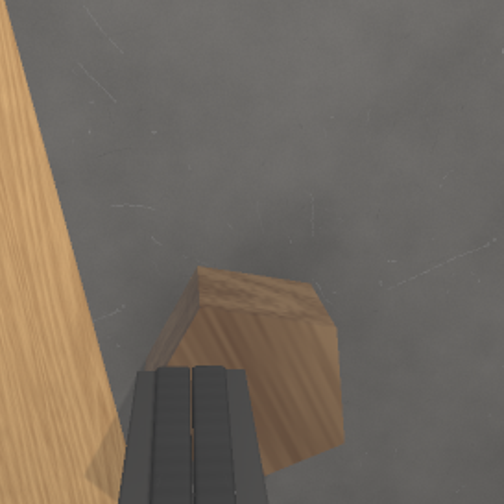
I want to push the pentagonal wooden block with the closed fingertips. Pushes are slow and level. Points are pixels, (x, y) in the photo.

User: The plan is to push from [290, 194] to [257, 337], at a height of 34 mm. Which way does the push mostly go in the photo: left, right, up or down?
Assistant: down

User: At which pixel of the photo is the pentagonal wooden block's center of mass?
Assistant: [243, 370]

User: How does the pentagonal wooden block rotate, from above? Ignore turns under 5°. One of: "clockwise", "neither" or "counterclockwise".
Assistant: neither
